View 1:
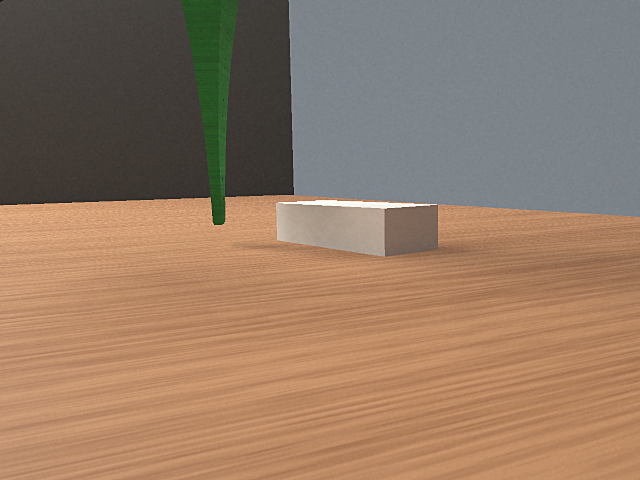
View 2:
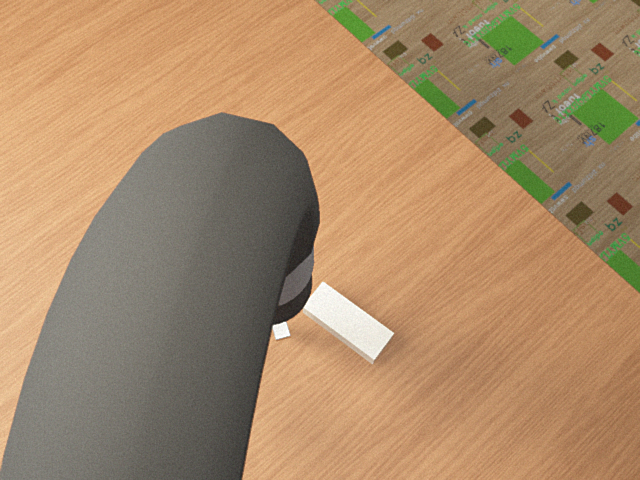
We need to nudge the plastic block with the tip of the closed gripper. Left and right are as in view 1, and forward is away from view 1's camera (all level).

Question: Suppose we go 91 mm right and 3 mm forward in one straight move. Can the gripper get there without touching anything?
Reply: No
